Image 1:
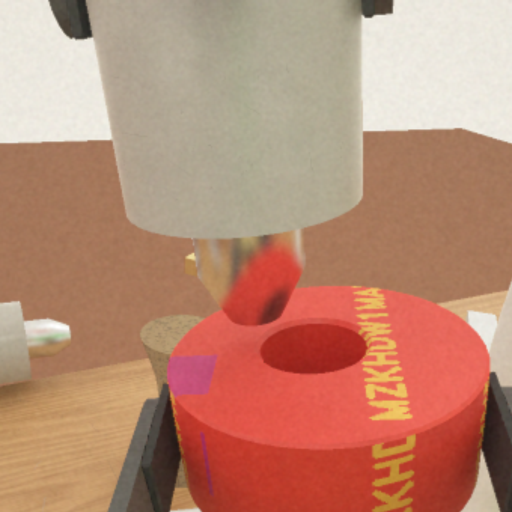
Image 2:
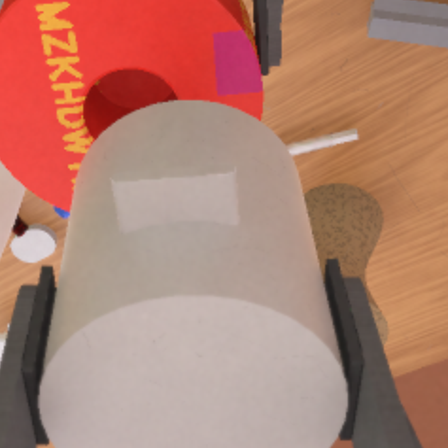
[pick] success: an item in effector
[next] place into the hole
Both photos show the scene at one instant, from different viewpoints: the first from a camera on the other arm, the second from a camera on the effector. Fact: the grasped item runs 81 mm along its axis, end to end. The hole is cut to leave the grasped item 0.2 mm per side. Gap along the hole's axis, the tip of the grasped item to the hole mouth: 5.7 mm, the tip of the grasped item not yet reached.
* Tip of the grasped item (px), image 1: (255, 313)
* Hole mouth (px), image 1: (313, 343)
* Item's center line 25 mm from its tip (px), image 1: (244, 198)
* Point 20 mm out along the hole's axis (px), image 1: (308, 254)
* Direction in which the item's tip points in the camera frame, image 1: [0.07, 0.86, 0.50]
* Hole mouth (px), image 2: (131, 116)
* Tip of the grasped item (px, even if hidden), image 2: (185, 139)
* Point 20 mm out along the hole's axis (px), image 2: (127, 161)
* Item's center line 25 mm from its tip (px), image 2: (187, 201)
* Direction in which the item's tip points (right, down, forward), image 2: [0.01, -0.60, 0.80]
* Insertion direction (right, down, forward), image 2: [0.01, -0.60, 0.80]
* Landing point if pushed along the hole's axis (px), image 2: (185, 126)
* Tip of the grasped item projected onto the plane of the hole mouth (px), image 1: (257, 337)

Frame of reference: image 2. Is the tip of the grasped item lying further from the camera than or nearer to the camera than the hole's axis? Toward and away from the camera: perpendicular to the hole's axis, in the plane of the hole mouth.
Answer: Further

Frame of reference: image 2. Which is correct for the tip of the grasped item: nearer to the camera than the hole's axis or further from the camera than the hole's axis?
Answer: Further

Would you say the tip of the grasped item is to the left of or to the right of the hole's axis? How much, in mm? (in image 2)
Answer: Right, 12 mm

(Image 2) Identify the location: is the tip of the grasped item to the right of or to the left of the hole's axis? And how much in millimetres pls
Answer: Right, 12 mm

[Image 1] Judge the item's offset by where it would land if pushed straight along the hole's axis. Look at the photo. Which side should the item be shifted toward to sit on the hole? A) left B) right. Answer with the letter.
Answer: B
